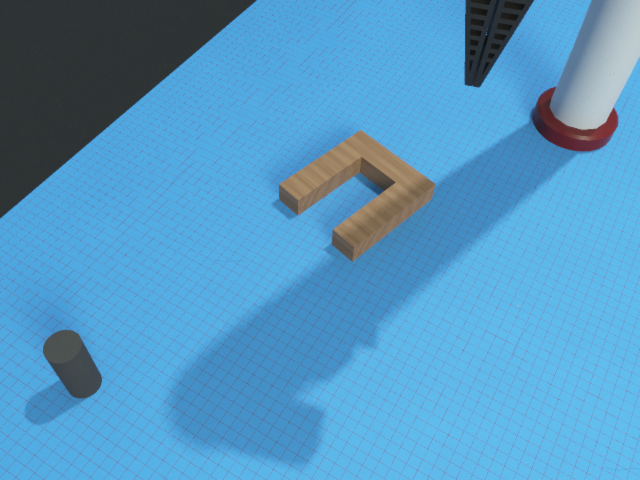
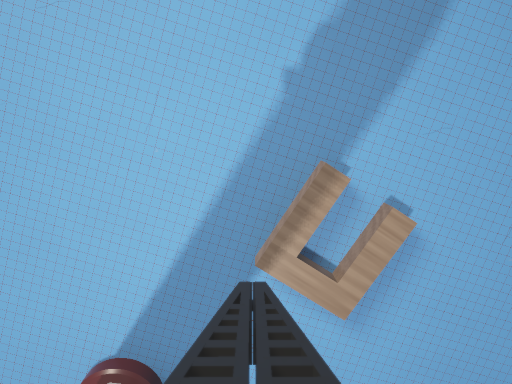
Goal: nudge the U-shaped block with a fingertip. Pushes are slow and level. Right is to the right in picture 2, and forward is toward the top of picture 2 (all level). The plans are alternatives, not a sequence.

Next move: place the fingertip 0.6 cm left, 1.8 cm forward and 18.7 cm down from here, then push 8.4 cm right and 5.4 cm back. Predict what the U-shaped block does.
It slides, and turns clockwise by about 10° (seen from above).

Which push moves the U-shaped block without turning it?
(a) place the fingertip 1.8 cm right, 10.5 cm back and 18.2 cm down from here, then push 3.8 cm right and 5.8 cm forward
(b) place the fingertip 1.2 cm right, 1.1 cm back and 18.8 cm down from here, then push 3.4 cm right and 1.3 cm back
(b)

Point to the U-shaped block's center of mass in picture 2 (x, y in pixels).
[328, 247]

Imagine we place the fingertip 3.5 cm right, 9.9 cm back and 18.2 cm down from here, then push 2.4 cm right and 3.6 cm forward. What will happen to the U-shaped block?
It slides along with almost no turn.

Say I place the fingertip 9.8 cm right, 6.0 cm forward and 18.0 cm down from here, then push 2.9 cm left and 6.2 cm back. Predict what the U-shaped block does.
It slides, and turns counterclockwise by about 10° (seen from above).

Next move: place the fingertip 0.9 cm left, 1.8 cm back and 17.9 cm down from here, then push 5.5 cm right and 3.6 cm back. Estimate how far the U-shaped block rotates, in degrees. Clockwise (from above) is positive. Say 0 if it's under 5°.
-19

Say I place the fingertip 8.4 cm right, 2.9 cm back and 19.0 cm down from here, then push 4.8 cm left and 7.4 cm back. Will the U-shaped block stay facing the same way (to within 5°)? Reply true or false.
true

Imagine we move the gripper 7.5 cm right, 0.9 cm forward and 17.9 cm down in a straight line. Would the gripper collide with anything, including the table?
Yes

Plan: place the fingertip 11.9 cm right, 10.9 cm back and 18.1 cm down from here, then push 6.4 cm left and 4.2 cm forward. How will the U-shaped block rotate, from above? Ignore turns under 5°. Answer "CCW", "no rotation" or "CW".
CW
